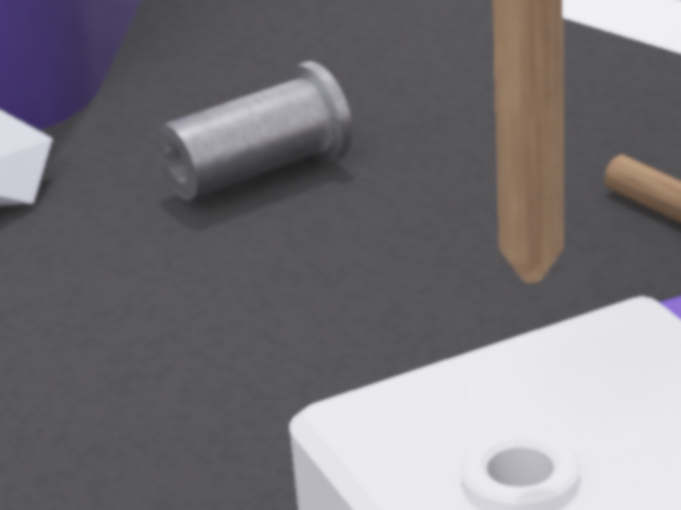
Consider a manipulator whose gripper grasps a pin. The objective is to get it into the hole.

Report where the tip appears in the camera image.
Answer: (531, 276)
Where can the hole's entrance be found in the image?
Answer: (520, 462)
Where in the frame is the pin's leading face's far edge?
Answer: (531, 270)
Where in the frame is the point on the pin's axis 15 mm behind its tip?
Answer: (530, 132)
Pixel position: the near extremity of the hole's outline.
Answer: (520, 484)
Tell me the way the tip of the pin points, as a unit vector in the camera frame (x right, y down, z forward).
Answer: [0.01, 0.81, 0.59]
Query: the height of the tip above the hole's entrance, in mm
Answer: 20.3 mm
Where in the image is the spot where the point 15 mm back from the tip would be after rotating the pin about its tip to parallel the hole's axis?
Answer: (530, 128)
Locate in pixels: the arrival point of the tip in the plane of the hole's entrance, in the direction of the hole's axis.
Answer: (533, 454)
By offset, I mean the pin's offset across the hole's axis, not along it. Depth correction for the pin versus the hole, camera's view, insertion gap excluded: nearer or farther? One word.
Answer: nearer
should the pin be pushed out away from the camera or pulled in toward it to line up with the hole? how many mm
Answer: pulled in toward the camera, 1.4 mm
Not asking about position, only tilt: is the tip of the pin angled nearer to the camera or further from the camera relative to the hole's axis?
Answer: Further
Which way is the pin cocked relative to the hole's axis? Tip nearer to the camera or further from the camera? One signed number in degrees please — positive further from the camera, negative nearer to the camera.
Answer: +3
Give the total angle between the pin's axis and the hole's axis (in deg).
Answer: 3 degrees
